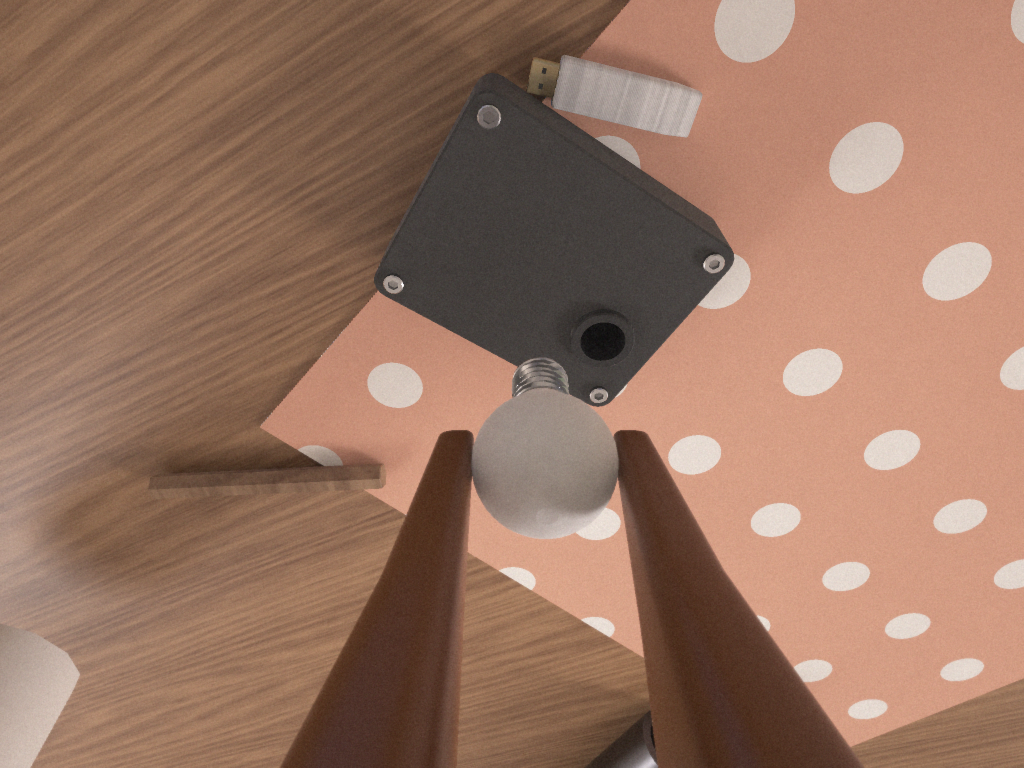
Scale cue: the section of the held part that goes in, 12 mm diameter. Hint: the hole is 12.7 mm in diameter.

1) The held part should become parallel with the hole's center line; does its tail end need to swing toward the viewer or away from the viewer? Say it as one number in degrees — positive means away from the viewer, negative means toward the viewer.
1.4

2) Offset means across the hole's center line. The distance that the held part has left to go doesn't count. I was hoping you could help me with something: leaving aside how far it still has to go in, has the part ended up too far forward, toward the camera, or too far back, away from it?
forward

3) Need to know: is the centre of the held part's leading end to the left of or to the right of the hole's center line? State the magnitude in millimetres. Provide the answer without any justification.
16.0 mm left

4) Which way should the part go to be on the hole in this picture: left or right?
right

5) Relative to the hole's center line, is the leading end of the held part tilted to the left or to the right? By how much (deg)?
1.5° left

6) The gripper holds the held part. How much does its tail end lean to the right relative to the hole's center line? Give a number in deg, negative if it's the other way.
1.5

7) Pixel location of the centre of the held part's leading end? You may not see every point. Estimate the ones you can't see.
(539, 379)

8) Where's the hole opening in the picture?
(602, 341)

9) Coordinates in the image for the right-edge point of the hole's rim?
(625, 339)

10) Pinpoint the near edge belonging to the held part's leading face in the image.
(536, 356)

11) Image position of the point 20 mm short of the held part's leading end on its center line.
(543, 438)

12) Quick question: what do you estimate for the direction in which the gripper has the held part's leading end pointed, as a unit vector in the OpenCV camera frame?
[0.00, -0.55, 0.83]

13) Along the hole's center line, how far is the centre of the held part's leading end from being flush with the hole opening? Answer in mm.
45.1 mm

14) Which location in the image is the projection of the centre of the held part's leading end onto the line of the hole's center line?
(620, 445)

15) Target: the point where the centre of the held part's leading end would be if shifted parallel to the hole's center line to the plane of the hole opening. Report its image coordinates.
(538, 283)
